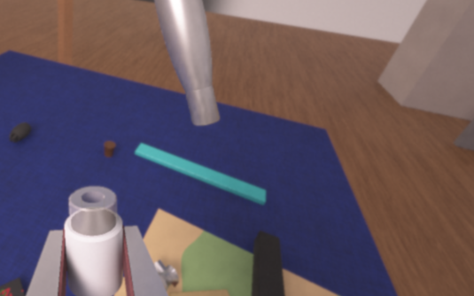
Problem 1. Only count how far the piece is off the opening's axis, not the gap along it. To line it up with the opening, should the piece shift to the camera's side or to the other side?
the other side
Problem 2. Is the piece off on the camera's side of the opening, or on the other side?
the camera's side
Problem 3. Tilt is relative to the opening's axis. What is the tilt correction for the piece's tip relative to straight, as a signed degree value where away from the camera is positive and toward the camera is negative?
+2°
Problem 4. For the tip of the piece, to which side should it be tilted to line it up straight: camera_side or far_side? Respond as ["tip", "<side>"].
["tip", "far_side"]
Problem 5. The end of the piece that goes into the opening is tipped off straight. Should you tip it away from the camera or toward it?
away
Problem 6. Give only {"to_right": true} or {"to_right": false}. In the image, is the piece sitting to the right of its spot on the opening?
{"to_right": true}
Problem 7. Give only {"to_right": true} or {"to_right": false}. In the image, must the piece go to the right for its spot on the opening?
{"to_right": false}
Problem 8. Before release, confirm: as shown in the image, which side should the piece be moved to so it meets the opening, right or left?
Left
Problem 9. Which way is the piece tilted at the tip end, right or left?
Right
